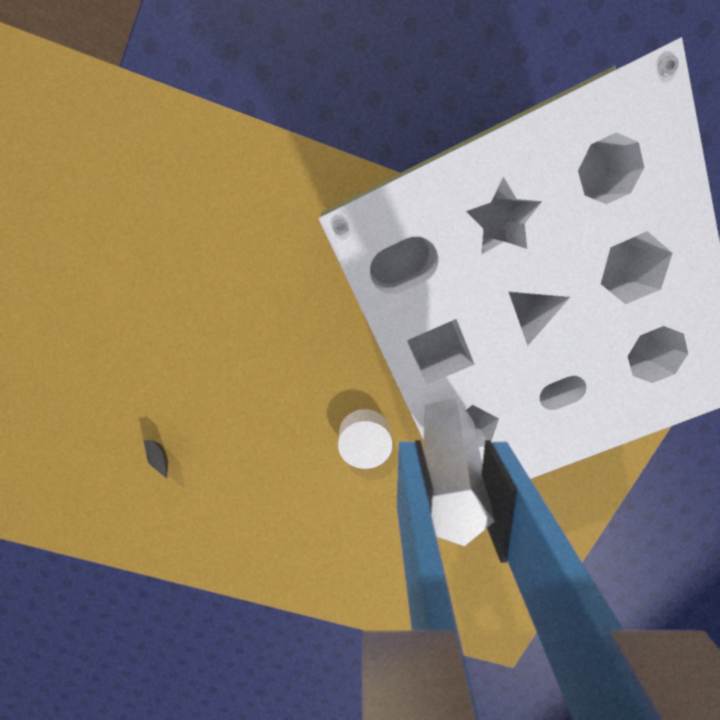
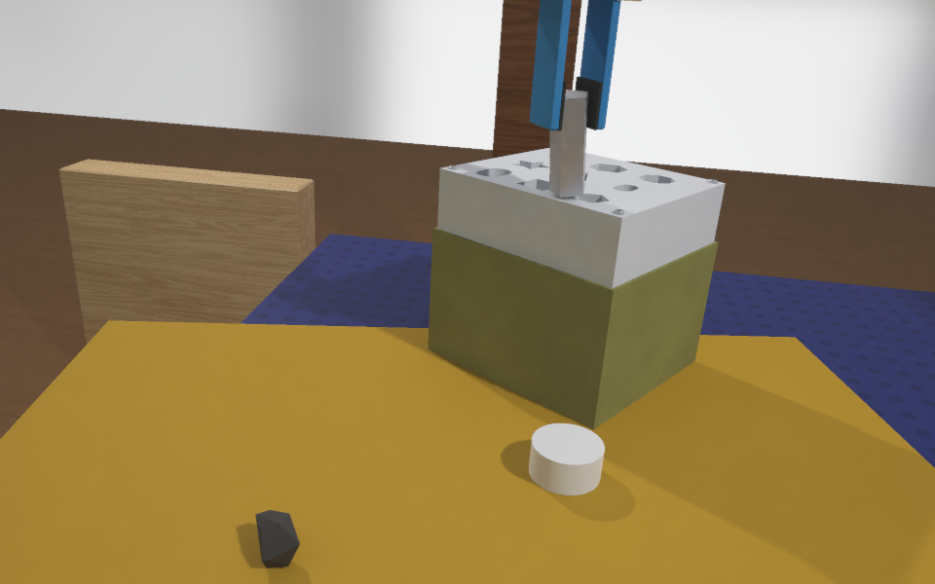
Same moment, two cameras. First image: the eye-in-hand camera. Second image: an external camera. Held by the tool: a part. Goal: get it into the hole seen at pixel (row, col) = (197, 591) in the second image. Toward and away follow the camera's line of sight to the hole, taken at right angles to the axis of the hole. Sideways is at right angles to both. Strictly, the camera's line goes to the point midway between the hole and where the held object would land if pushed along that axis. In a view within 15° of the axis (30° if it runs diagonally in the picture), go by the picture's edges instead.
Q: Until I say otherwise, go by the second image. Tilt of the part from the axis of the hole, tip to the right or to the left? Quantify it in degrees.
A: right, 5°

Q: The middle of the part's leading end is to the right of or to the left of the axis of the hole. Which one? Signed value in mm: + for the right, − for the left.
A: -12.6

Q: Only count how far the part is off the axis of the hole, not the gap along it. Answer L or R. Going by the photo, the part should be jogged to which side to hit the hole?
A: R

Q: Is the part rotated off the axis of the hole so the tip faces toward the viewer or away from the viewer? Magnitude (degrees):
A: away, 7°

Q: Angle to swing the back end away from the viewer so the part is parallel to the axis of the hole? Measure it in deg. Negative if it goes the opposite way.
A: 7

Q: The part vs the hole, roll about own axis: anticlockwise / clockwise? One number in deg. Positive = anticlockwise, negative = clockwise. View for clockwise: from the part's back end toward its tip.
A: -25

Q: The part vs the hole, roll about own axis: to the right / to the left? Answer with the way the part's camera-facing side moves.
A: left
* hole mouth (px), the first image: [473, 428]
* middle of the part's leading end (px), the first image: [446, 419]
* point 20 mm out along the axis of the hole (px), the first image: [487, 456]
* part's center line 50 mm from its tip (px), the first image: [455, 512]
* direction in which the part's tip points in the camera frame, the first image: [0.13, -0.39, 0.91]
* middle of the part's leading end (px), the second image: [568, 191]
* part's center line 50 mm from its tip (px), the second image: [570, 98]
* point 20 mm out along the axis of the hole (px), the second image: [595, 161]
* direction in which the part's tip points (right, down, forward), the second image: [0.04, 0.88, 0.48]
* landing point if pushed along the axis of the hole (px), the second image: [567, 196]
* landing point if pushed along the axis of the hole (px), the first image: [444, 416]

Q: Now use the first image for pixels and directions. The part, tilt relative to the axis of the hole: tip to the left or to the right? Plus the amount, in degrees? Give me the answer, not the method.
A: right, 8°

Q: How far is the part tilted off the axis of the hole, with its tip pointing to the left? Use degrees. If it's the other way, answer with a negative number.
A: -8
